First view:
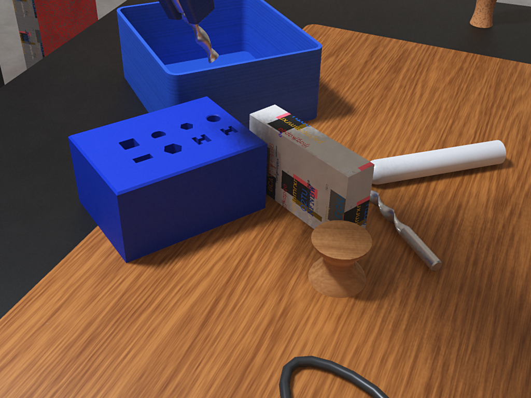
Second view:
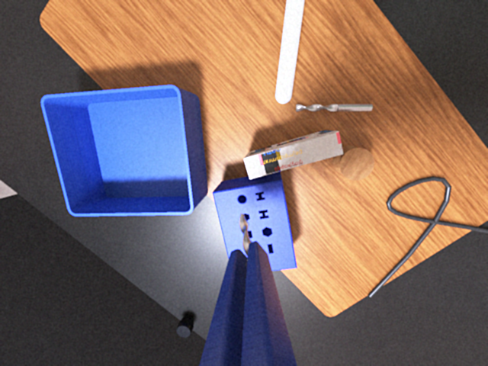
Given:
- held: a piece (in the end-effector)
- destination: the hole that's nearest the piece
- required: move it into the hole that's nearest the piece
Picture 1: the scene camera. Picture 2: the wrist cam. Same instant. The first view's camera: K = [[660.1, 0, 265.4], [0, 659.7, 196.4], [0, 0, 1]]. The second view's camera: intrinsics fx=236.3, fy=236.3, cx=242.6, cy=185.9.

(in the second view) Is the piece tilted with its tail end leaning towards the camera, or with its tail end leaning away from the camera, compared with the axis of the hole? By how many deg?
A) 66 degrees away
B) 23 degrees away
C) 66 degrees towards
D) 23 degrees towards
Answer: B
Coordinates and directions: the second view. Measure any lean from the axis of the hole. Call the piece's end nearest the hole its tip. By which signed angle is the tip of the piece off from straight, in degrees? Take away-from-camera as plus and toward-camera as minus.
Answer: -23°
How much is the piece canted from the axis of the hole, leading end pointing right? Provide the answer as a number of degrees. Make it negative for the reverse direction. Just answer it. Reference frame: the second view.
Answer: -21
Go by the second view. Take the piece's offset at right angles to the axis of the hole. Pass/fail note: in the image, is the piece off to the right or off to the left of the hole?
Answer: Off to the right
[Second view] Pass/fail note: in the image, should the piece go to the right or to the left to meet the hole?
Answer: To the left
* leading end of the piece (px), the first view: (213, 58)
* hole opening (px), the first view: (213, 118)
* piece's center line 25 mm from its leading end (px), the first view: (195, 27)
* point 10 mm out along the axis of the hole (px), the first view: (213, 102)
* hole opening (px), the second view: (242, 199)
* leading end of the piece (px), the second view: (242, 216)
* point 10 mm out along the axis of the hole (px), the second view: (240, 202)
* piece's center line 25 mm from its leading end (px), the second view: (247, 243)
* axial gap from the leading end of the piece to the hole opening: 39.7 mm
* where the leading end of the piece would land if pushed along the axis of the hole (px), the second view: (247, 200)
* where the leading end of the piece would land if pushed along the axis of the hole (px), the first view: (215, 122)
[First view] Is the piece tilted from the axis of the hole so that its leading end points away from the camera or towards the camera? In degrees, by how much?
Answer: away, 23 degrees
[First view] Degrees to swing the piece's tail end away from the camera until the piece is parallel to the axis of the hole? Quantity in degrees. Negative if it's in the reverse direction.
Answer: +23
